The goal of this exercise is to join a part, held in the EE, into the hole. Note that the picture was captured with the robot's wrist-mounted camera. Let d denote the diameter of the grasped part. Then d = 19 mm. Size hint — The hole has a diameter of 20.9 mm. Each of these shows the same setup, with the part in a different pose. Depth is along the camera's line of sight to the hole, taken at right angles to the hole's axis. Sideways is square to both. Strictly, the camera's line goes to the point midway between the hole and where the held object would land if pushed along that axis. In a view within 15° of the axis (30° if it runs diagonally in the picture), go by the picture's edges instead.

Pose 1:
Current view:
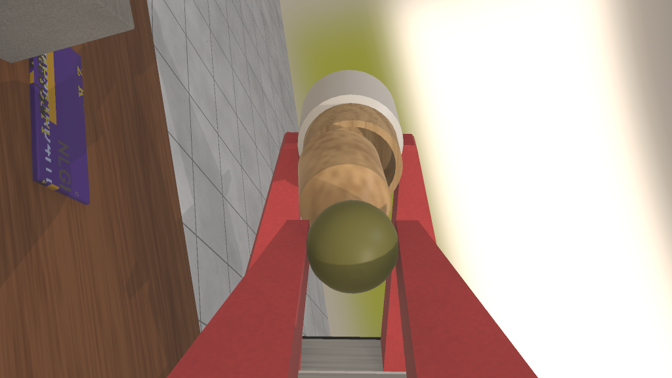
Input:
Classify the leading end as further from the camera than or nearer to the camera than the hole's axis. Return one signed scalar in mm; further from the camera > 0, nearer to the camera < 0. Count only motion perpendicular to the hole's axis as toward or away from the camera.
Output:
-2.3
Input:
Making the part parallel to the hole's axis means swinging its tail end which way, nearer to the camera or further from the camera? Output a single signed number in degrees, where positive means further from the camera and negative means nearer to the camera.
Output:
-0.5
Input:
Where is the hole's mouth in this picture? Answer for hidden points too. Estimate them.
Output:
(351, 167)
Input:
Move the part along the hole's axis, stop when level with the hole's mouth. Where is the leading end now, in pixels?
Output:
(338, 159)

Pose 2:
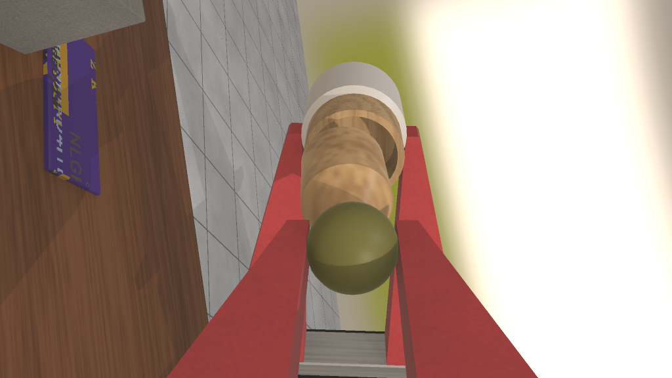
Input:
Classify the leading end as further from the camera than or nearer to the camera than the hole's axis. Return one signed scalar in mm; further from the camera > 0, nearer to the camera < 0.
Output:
-1.2
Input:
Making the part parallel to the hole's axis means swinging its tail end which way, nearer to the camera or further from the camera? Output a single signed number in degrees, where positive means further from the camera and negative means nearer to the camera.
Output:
-2.8
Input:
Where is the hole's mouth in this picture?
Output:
(353, 157)
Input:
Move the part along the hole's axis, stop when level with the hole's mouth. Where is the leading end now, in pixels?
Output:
(342, 152)

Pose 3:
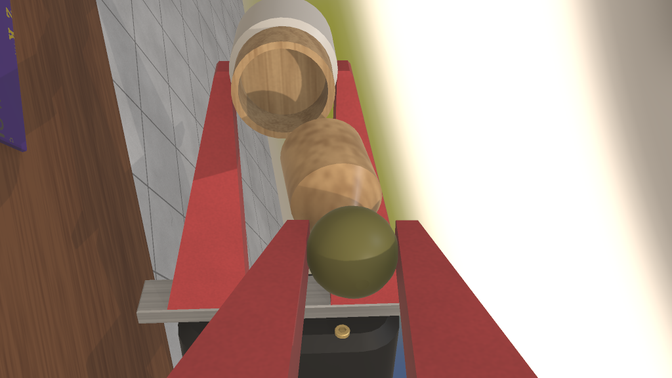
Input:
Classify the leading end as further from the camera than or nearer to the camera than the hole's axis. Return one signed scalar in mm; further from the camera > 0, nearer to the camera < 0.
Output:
10.3
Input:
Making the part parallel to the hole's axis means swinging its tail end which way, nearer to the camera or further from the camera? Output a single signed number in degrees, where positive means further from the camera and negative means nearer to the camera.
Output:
-5.6
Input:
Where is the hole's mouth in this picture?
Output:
(283, 92)
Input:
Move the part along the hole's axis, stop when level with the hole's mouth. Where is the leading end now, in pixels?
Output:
(319, 130)

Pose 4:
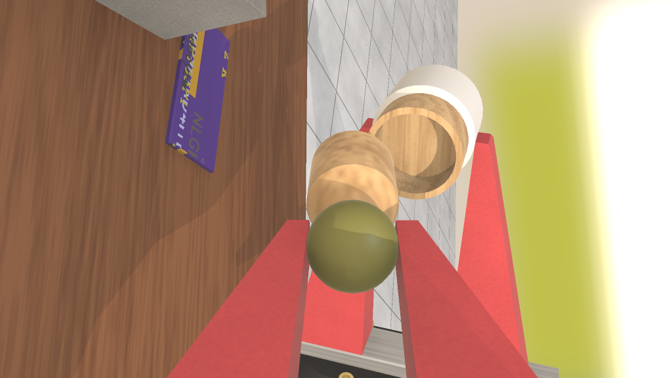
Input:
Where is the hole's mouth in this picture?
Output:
(412, 154)
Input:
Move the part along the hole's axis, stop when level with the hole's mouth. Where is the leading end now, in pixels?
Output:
(366, 148)

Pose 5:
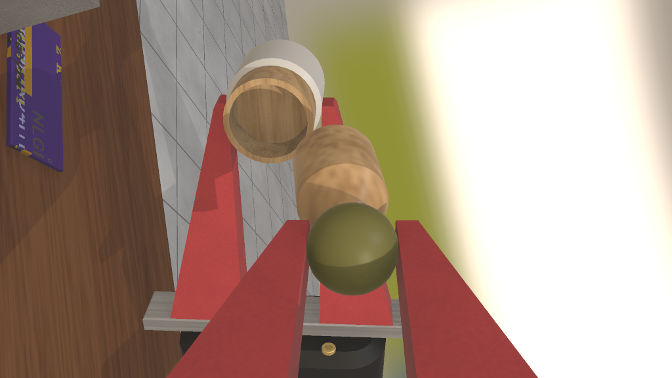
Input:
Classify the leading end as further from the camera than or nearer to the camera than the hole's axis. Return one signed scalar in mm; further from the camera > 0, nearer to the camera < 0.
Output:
-4.0
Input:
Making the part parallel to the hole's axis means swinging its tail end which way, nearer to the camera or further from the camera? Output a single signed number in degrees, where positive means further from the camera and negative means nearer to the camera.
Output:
-2.7
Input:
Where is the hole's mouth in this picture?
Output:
(268, 122)
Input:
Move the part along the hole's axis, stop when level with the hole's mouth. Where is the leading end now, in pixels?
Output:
(336, 121)

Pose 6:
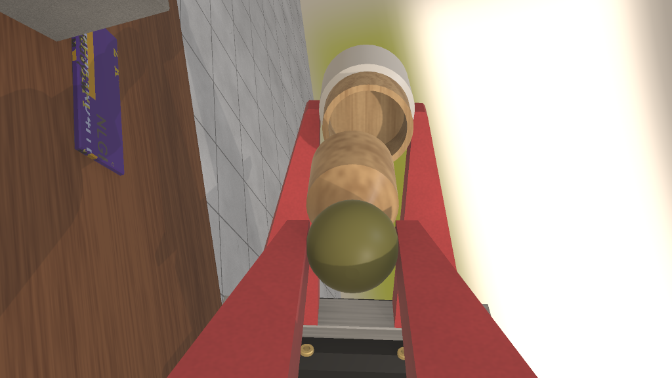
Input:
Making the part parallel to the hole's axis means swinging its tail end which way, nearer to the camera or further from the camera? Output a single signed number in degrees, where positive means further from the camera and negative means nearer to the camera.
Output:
0.0
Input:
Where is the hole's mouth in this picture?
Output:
(367, 128)
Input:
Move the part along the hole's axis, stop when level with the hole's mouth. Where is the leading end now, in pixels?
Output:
(352, 128)

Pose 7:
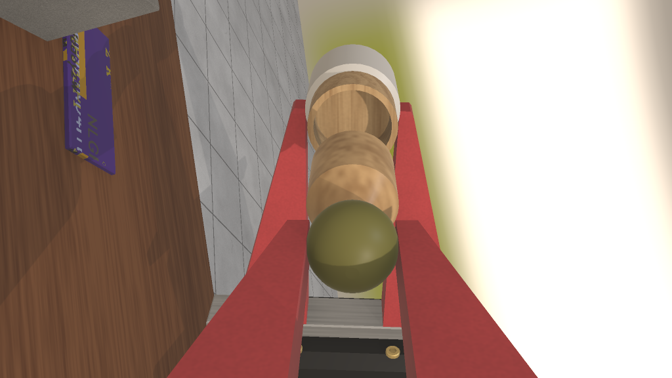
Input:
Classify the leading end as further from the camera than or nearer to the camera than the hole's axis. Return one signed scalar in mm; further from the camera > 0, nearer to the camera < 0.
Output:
0.0
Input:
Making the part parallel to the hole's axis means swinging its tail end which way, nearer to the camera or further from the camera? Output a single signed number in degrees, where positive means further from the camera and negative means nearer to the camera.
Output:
0.0
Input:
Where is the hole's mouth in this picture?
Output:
(352, 127)
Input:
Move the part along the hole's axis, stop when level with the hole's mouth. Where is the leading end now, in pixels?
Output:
(352, 127)

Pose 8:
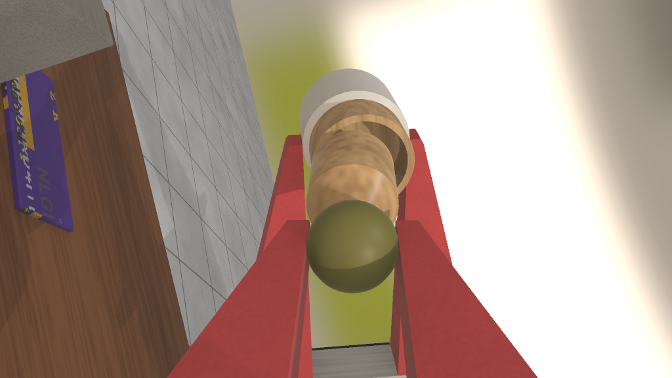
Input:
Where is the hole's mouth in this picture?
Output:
(363, 163)
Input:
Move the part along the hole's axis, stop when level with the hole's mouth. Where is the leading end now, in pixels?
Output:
(351, 165)
